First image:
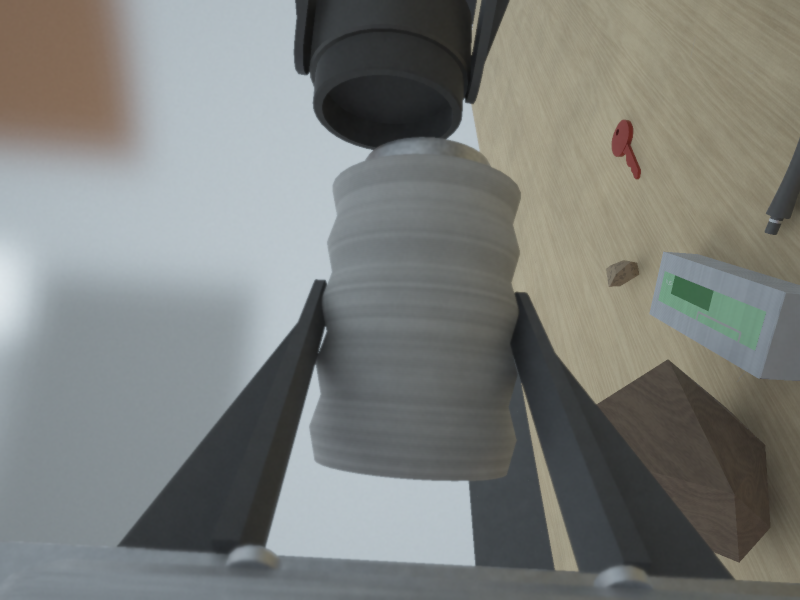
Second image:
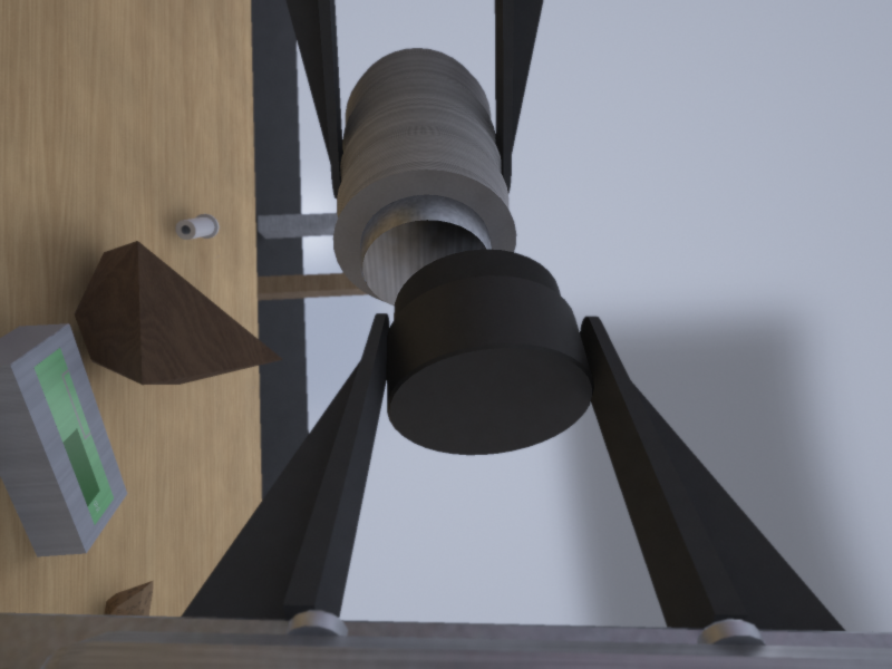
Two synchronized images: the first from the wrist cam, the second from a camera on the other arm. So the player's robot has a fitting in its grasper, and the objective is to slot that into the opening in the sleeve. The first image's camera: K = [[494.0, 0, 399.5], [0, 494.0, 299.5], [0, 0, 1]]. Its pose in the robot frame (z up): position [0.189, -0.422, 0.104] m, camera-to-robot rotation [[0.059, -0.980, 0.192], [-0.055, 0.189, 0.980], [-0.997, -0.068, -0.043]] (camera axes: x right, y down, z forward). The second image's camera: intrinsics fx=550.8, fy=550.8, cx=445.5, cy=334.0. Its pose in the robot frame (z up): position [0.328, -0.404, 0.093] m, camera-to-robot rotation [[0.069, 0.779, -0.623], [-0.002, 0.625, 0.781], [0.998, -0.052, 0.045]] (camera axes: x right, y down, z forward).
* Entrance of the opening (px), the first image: [387, 116]
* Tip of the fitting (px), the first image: [427, 169]
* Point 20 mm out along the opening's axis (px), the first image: [382, 197]
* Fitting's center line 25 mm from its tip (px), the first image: [421, 275]
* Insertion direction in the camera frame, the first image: [0.06, -0.98, 0.19]
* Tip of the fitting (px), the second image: [427, 270]
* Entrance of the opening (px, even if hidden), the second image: [476, 309]
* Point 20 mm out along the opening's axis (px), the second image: [467, 244]
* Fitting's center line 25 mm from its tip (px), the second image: [422, 199]
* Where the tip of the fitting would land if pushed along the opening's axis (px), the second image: [429, 312]
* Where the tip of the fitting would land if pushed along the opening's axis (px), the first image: [429, 120]
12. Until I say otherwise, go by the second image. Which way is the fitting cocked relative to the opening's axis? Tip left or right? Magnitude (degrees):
0.4° left
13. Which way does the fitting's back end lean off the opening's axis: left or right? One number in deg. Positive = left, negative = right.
-0.4
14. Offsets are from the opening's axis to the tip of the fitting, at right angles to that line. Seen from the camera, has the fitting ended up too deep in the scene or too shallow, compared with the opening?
Too shallow
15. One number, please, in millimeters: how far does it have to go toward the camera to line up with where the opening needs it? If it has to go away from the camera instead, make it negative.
-0.8 mm
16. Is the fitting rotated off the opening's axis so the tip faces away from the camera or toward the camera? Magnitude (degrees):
0.0°
